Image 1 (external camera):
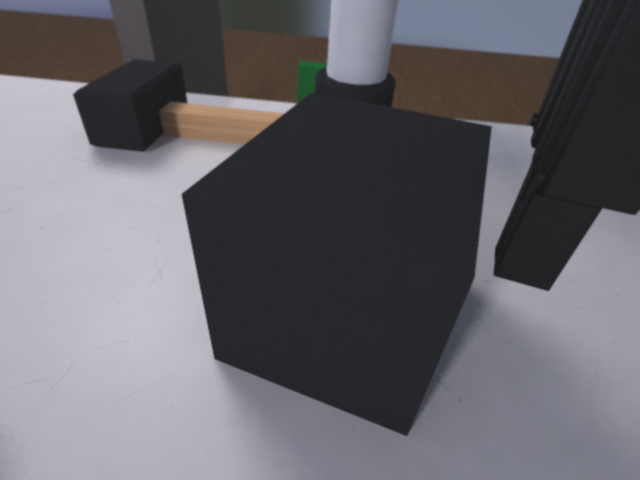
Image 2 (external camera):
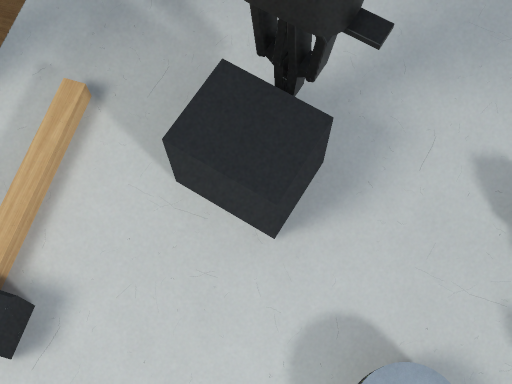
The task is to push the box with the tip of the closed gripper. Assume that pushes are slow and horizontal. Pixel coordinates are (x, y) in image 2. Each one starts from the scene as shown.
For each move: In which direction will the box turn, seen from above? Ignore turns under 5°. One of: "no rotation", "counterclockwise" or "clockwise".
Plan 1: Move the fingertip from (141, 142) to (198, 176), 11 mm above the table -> counterclockwise
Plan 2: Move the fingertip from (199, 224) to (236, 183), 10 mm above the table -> no rotation
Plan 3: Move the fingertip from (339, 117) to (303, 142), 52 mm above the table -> clockwise
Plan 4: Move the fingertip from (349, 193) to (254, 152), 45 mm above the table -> no rotation
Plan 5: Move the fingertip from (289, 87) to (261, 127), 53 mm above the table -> no rotation
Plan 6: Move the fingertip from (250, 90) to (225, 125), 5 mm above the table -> counterclockwise
